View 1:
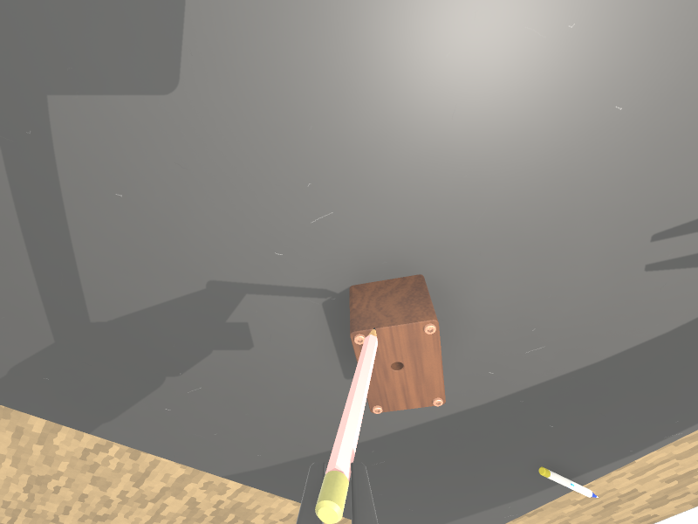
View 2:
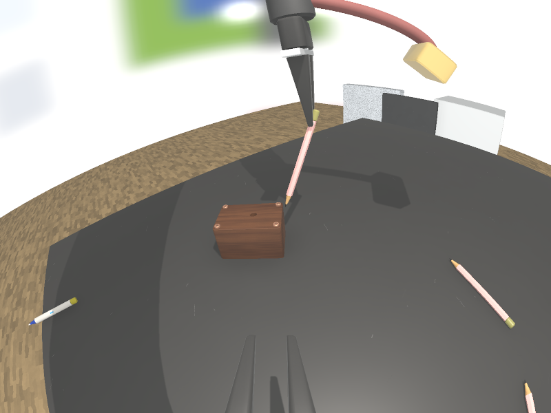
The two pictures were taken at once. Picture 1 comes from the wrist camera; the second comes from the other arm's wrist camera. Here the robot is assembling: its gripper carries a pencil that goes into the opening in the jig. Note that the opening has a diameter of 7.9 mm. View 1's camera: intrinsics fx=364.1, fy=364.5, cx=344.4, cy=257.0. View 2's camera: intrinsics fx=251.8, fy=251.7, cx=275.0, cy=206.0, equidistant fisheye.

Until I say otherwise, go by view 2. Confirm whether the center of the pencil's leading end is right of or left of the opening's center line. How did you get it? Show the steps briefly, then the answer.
Leading end at (285, 206), opening at (253, 214)
Gap along the axis ≈ 3.1 mm
Pushed straight in, it lands at (285, 209)
Its miss has a component of 32.7 px right
Scale that way ≈ 0.83 px/mm
Offset = 32.7 / 0.83 = 39.4 mm
Final answer: Right
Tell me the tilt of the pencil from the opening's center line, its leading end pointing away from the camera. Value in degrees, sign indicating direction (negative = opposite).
-3
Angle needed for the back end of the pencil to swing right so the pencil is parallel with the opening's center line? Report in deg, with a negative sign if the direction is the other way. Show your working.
Leading end at (285, 206)
50 mm back along its center line: (297, 168)
If it were straight, that would be at (281, 168)
The difference has a component of 16.2 px right
At about 0.89 px/mm, that's 16.2 / 0.89 = 18.2 mm
Its back end leans asin(18.2 / 50) = 21° that way, so its leading end points left
Final answer: -21
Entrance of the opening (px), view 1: (397, 366)
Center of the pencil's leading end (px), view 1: (374, 328)
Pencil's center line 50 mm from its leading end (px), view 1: (363, 374)
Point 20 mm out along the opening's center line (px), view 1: (401, 393)
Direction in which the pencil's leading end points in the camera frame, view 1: [0.18, -0.22, 0.96]
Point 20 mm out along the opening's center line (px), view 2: (250, 200)
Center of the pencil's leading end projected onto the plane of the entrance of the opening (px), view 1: (374, 324)
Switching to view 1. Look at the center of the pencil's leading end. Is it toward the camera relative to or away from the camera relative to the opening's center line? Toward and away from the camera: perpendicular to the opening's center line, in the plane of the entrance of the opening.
Toward
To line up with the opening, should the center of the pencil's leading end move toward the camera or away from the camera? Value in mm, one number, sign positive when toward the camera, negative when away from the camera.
-38.0
